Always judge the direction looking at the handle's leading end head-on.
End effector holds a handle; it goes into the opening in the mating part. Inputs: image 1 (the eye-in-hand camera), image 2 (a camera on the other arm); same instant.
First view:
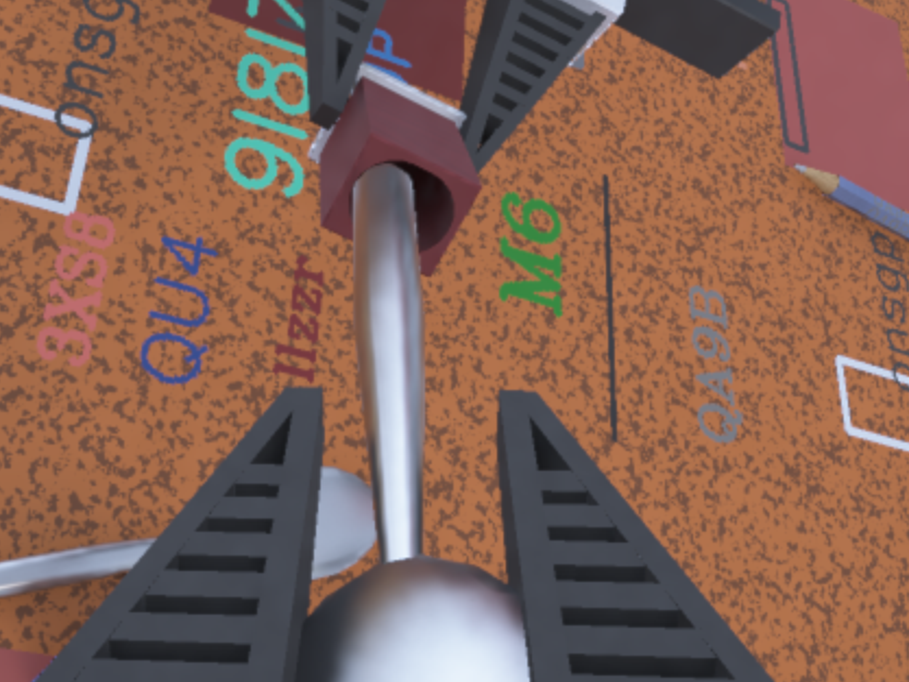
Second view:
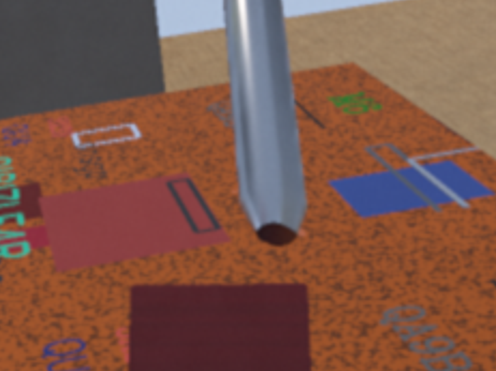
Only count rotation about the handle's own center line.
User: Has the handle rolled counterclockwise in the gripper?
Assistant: No
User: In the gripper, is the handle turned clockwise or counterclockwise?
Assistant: Clockwise
